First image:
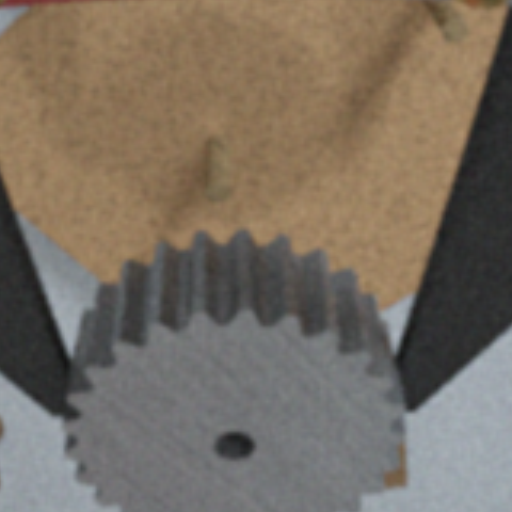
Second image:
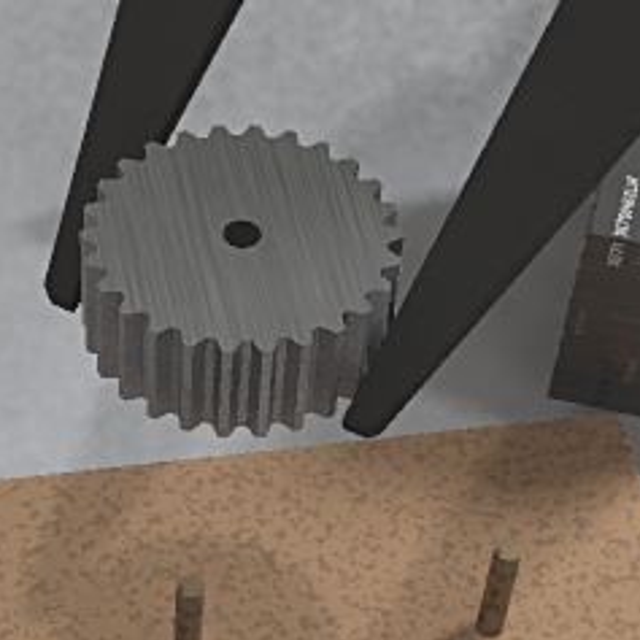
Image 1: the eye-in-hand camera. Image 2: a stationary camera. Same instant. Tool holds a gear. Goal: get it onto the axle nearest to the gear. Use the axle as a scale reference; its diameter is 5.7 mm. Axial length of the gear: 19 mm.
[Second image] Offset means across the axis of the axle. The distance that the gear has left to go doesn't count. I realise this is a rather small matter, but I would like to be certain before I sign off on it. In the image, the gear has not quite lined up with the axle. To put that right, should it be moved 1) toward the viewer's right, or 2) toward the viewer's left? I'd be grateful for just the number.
2

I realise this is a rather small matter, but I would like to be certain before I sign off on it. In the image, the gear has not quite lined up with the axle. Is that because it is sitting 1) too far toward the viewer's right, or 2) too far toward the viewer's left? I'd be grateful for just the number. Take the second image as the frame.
1

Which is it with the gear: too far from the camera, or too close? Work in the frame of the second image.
Too far from the camera, 4.3 mm.

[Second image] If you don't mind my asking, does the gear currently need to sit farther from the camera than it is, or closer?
closer
